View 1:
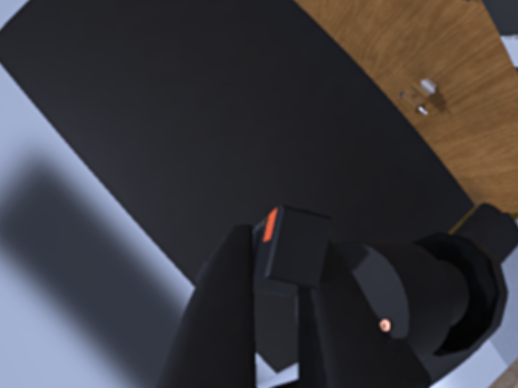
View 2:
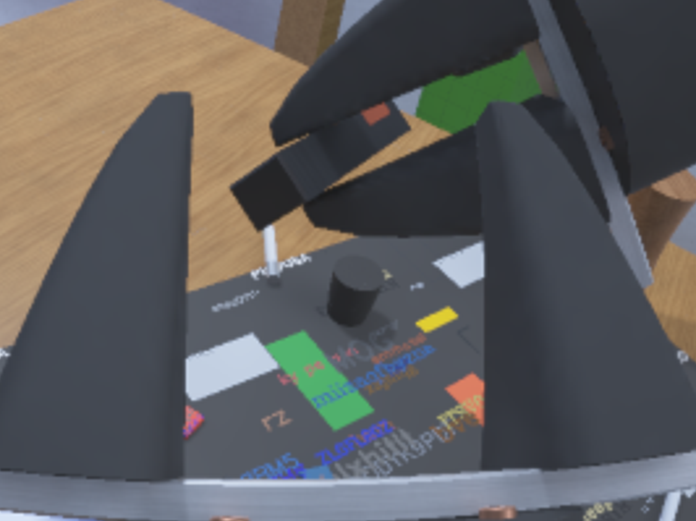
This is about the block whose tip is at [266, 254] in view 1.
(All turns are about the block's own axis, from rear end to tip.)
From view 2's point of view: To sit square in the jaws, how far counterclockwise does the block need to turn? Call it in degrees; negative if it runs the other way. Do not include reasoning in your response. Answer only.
-12
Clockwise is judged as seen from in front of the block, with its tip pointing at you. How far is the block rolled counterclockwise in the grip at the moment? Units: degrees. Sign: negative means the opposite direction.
12
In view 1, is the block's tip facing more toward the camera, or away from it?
away
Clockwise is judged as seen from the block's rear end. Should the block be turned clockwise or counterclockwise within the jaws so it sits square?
counterclockwise
